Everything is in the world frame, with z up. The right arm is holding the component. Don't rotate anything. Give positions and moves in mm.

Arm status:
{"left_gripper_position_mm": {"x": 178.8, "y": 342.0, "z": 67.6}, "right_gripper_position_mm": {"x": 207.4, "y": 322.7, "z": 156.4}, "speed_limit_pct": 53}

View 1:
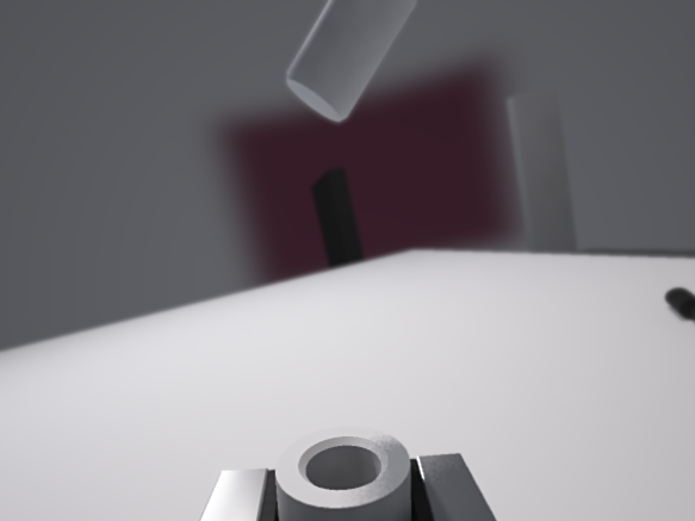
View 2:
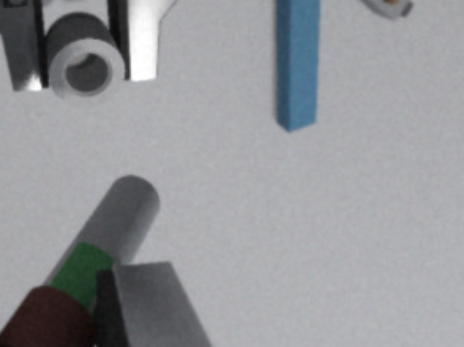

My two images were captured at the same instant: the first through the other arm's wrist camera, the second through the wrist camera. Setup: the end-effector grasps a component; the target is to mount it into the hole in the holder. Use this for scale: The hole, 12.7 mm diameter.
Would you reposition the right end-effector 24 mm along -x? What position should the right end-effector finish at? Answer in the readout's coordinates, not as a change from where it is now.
{"x": 183.4, "y": 322.7, "z": 156.4}
